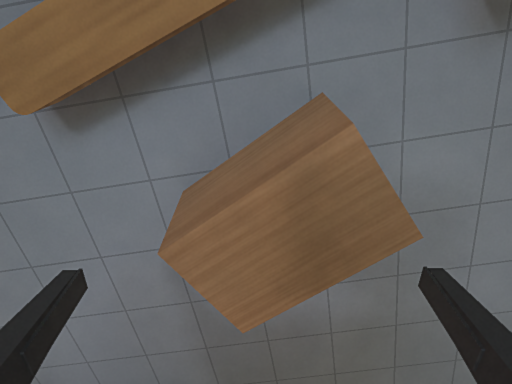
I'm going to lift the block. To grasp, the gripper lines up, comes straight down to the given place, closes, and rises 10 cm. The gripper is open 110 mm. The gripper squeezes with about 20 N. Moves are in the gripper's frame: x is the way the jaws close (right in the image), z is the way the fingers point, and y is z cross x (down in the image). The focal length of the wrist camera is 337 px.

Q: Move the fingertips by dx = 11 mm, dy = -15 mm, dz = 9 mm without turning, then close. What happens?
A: It's held firmly, and lifts cleanly.

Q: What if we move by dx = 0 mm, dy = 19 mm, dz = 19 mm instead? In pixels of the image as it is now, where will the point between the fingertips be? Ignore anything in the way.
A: [253, 283]

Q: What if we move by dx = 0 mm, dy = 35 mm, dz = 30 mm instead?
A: [253, 292]
